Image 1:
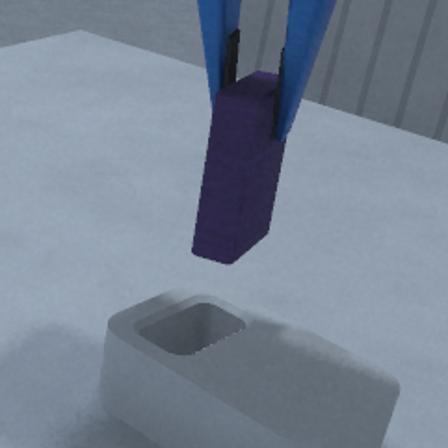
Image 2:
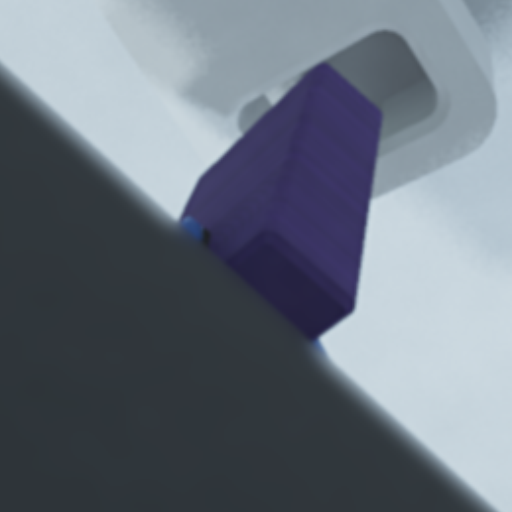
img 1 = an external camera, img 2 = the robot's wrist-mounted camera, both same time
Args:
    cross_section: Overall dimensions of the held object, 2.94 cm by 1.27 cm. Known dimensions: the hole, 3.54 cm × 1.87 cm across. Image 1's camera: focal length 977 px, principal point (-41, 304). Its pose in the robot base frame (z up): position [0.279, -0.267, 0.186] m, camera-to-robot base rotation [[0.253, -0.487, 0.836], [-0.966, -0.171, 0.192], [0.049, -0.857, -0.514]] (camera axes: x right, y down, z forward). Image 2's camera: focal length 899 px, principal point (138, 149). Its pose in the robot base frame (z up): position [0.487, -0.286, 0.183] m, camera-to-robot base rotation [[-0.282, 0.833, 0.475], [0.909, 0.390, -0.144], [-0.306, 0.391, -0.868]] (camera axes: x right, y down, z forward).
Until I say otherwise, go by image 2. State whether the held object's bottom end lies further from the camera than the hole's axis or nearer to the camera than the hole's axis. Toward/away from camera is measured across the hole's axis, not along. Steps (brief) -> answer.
Image 2: leading end at (286, 148), hole at (332, 114)
Image 1: leading end at (230, 245), hole at (194, 323)
Let g be the gap along the axis, d the offset away from image 2's camera, and s the offset to the right in image 2
s ≈ -5.2 mm
In image 2 it looks 6.9 mm out along the axis: 0.37 g + 0.93 d + 0.04 s = 6.9
In image 1 it looks 24.4 mm out along the axis: 0.86 g + 0.5 d - 0.05 s = 24.4
Solving: g = 30.7 mm, d = -4.6 mm
Final answer: nearer
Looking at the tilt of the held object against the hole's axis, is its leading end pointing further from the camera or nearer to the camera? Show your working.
If it were straight, the held object would be seen about 25° from end-on
It's seen about 28° from end-on
Its rear end leans 28 - 25 = 3° further from the camera, so its leading end points nearer to the camera
Final answer: nearer
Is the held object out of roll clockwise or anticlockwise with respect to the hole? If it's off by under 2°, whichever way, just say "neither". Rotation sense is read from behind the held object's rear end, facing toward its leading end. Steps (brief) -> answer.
Across its leading end, its midline runs from (259, 125) to (312, 171)
Matched to the hole, that would run from (266, 120) to (305, 175)
So it's rolled about 15° anticlockwise
Final answer: anticlockwise
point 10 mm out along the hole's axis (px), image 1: (199, 295)
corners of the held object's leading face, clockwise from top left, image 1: (193, 255), (231, 226), (265, 235), (229, 265)
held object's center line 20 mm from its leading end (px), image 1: (241, 180)
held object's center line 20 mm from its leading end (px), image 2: (263, 215)
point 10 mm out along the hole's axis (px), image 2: (325, 135)
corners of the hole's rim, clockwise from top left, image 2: (225, 117), (393, 23), (448, 111), (278, 196)
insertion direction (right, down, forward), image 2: [0.31, -0.39, 0.87]
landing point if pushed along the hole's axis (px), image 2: (313, 82)
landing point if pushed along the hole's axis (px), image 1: (211, 333)
